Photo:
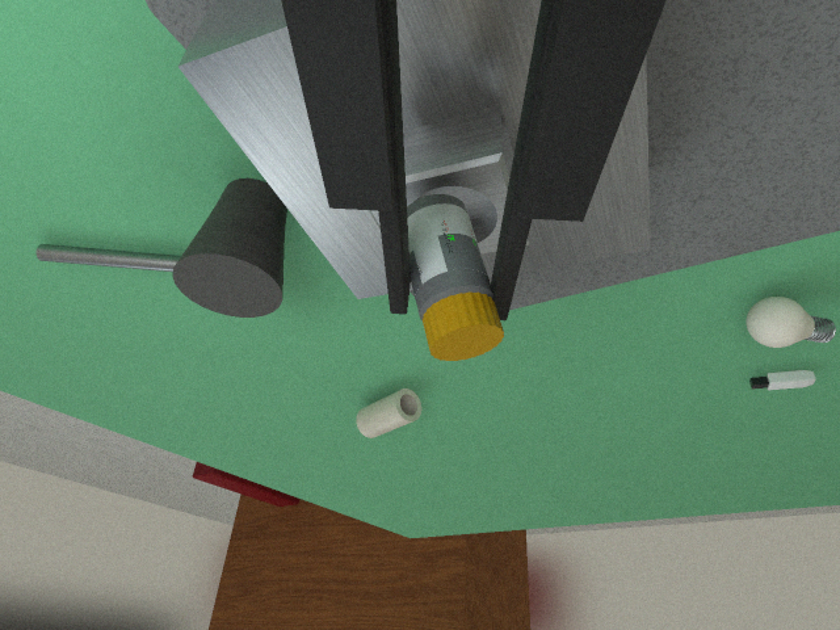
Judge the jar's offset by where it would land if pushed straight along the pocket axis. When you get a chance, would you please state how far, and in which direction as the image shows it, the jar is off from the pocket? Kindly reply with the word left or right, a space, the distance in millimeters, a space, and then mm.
left 9 mm

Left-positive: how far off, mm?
9 mm

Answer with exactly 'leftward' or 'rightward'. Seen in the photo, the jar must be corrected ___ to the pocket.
rightward

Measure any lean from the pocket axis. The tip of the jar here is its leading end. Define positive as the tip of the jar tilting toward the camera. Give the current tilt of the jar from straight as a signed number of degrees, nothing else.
4

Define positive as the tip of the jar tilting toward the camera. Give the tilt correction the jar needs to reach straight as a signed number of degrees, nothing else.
-4

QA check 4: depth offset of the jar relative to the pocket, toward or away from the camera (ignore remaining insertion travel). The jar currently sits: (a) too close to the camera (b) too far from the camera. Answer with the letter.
a

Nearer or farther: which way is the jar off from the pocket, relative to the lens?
Nearer

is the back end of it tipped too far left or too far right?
right

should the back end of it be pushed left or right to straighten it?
left

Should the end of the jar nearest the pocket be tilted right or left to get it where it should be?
right
